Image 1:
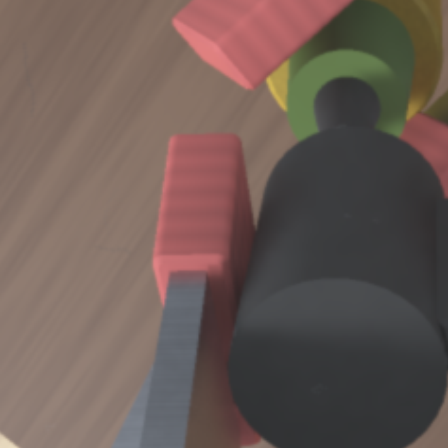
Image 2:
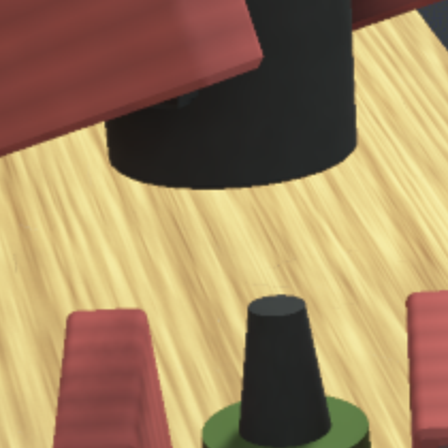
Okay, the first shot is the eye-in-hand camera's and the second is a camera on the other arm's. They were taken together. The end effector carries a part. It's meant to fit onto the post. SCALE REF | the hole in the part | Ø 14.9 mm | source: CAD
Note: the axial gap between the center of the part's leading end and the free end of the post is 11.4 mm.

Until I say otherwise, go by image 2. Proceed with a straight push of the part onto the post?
No. Shift the part 2.2 mm right. Then push it straight on.
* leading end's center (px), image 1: (354, 211)
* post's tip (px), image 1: (343, 145)
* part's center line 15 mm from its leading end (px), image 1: (346, 288)
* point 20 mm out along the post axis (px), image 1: (333, 236)
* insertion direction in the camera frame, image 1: [0.01, -0.53, 0.85]
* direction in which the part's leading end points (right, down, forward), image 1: [0.02, -0.54, 0.84]
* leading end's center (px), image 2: (233, 153)
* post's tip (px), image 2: (276, 305)
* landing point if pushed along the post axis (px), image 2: (245, 307)
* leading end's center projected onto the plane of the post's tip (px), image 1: (358, 161)
